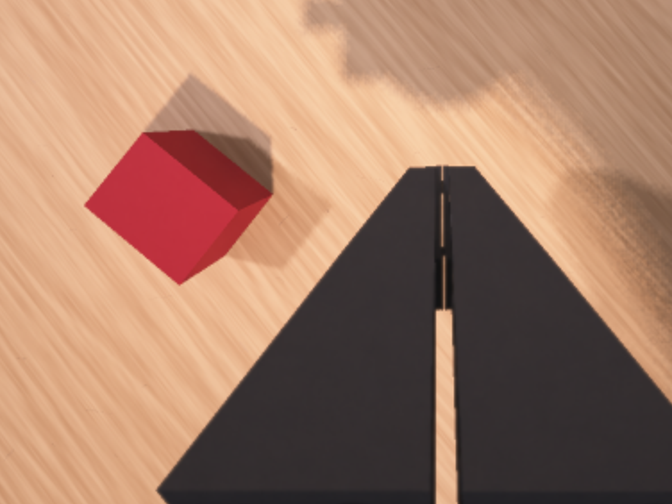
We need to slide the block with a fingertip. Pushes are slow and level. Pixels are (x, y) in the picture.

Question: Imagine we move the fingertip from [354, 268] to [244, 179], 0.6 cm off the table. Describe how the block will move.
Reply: It slides, and turns counterclockwise by about 20° (seen from above).
